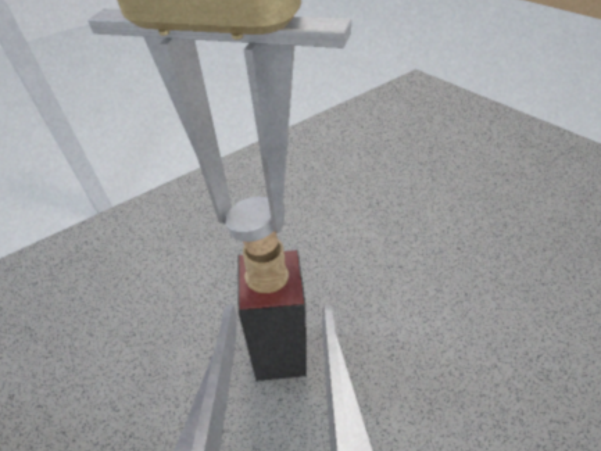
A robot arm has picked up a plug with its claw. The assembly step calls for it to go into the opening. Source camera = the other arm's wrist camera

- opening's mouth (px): (263, 249)
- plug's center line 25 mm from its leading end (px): (252, 216)
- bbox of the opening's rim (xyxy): [245, 236, 281, 262]
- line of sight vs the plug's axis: 51°
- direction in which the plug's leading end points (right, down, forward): [0.22, 0.61, 0.76]
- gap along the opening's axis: 6.0 mm
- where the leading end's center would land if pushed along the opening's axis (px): (263, 249)
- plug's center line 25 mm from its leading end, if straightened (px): (258, 217)
